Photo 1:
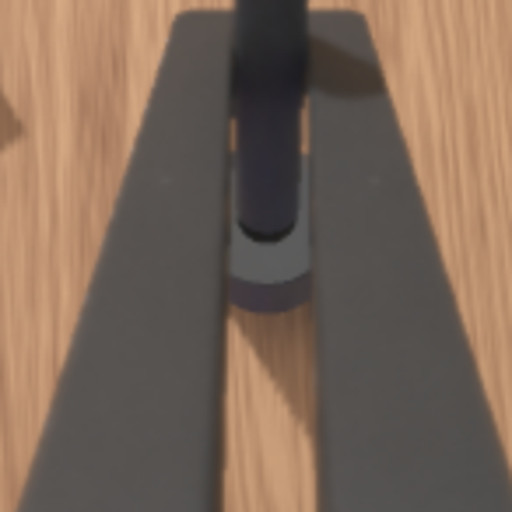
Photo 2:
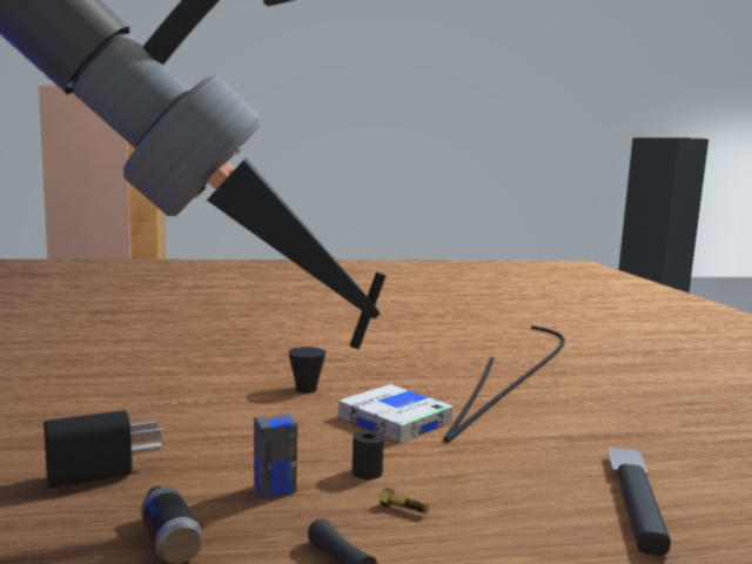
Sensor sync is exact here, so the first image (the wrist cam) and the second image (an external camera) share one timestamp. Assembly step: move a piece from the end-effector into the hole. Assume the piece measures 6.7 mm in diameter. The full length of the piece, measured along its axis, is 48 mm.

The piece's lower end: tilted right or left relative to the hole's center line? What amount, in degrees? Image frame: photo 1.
1° left

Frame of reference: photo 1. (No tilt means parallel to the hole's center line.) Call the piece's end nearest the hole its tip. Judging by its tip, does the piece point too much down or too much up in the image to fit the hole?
down

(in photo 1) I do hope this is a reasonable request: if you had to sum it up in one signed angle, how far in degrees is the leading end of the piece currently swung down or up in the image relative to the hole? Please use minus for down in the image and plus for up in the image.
-18°

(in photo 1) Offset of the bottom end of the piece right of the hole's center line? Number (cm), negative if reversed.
0.01

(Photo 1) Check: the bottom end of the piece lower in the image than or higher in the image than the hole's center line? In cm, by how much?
1.09 cm lower

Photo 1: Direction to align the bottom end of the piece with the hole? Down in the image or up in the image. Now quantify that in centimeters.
1.09 cm up

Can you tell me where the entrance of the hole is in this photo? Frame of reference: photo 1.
[267, 213]

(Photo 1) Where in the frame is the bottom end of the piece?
[267, 204]

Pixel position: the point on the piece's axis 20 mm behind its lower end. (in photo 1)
[269, 100]

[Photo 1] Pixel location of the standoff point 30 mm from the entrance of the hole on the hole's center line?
[266, 162]

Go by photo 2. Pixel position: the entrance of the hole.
[368, 436]

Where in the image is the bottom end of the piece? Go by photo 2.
[354, 347]

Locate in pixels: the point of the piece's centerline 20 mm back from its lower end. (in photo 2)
[365, 316]

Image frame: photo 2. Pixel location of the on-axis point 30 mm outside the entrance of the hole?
[370, 390]

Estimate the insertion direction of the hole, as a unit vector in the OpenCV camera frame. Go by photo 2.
[-0.04, 0.98, 0.20]

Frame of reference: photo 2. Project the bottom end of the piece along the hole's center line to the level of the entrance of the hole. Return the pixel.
[351, 436]

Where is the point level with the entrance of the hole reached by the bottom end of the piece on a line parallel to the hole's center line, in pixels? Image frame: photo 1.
[267, 294]
